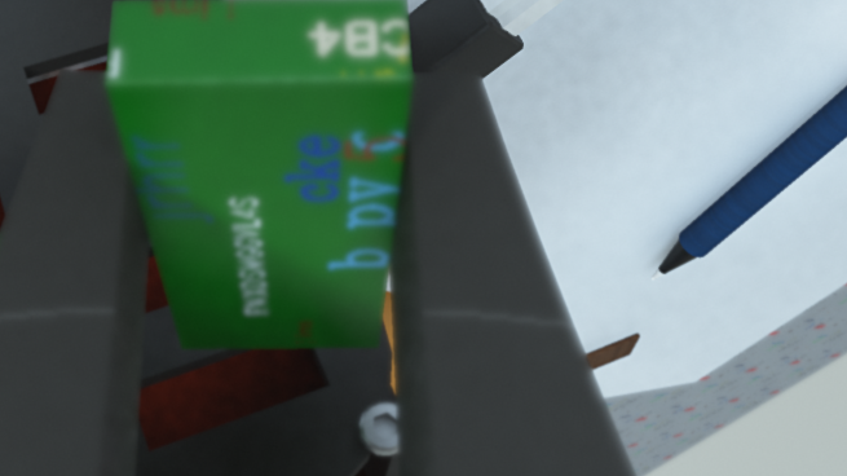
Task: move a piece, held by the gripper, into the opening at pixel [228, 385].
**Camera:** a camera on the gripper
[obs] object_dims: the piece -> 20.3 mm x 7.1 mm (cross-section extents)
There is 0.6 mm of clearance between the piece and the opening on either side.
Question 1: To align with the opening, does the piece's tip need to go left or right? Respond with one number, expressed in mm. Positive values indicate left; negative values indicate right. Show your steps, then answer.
Tip at (280,317), opening at (228,385)
Gap along the axis ≈ 12.2 mm
Pushed straight in, it lands at (278,360)
Its miss has a component of 50.6 px right
Scale that way ≈ 8.8 px/mm
Offset = 50.6 / 8.8 = 5.8 mm
So: 5.8
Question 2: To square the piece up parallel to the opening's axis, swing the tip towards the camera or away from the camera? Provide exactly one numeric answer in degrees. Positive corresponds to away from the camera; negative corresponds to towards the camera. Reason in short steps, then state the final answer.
Tip at (280,317)
30 mm back along its center line: (269,176)
If it were straight, that would be at (284,170)
The difference has a component of 5.1 px towards the camera
At about 10.45 px/mm, that's 5.1 / 10.45 = 0.5 mm
Its rear end leans asin(0.5 / 30) = 1° that way, so its tip points away from the camera
So: -1
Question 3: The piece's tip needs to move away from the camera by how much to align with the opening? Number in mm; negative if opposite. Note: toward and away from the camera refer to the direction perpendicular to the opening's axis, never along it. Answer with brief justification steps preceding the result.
Tip at (280,317), opening at (228,385)
Gap along the axis ≈ 12.2 mm
Pushed straight in, it lands at (278,360)
Its miss has a component of 23.4 px away from the camera
Scale that way ≈ 8.37 px/mm
Offset = 23.4 / 8.37 = 2.8 mm
So: -2.8
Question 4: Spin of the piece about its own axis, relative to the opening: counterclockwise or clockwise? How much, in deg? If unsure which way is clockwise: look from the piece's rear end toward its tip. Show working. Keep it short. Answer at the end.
Across its tip, its midline runs from (183,318) to (377,316)
Matched to the opening, that would run from (188,351) to (369,284)
So it's rolled about 21° clockwise
So: 21 deg clockwise
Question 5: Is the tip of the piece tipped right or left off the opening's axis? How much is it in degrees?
2 deg right
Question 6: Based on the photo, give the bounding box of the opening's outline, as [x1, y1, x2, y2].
[127, 322, 330, 451]
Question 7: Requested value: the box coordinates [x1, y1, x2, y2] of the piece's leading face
[182, 285, 378, 349]
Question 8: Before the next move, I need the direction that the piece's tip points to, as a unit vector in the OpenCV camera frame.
[0.04, 0.50, 0.86]
